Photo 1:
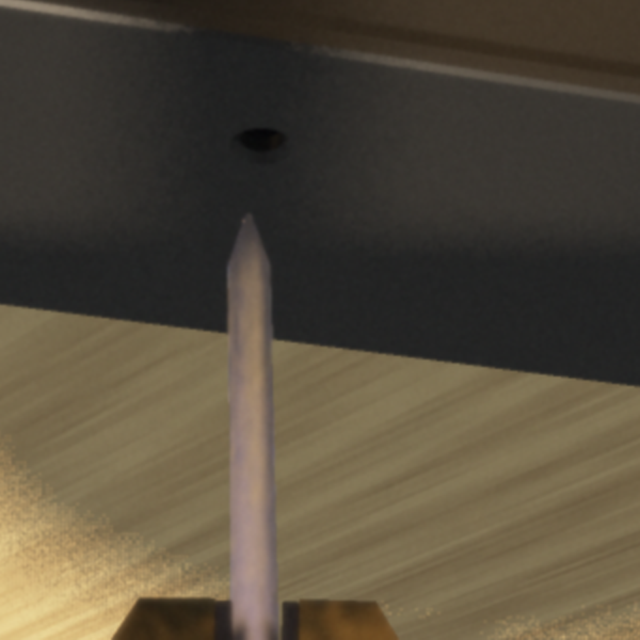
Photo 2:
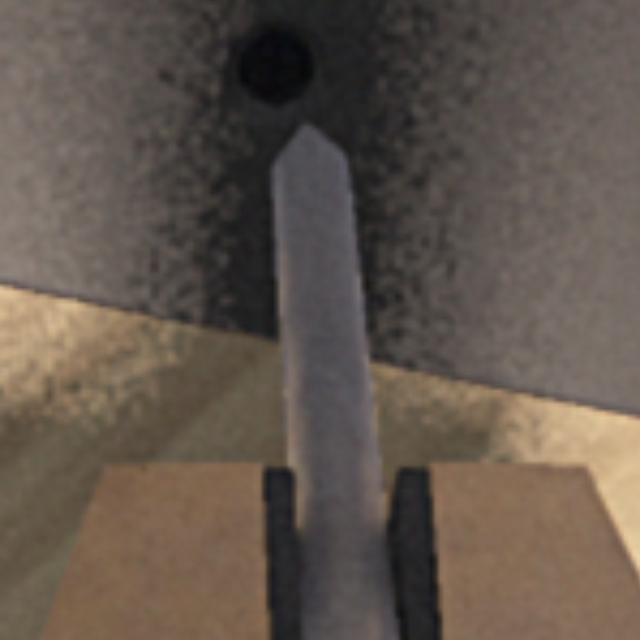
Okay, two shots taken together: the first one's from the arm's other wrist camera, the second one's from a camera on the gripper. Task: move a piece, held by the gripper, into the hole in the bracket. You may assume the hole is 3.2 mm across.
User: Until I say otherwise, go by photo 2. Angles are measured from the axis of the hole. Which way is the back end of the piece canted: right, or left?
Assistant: It's canted left.

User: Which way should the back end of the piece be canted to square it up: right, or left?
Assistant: It should be canted right.
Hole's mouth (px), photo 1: [261, 146]
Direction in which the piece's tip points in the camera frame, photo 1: [-0.02, -0.78, 0.62]
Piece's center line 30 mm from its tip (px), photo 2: [338, 521]
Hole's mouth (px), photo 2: [277, 74]
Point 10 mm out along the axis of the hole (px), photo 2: [292, 172]

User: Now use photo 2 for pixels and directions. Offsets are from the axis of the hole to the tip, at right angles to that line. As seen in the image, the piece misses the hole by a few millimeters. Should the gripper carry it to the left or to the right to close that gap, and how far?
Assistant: To the left, 1 mm

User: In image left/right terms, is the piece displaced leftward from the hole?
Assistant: No

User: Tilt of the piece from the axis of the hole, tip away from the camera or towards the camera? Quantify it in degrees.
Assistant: Towards, 1°
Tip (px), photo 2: [307, 129]
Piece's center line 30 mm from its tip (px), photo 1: [254, 626]
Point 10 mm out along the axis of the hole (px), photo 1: [258, 266]
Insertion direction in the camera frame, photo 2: [0.00, -0.57, 0.82]
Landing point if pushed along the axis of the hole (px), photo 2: [297, 74]
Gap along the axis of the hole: 6 mm
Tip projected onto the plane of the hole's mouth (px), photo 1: [249, 146]
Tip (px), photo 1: [248, 215]
